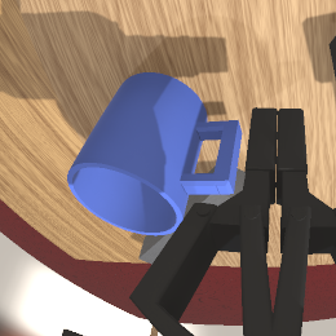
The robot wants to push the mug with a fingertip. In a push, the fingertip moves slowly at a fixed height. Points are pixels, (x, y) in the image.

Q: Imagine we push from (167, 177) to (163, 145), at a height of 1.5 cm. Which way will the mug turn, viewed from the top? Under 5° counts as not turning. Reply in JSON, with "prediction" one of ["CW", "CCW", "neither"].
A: {"prediction": "neither"}
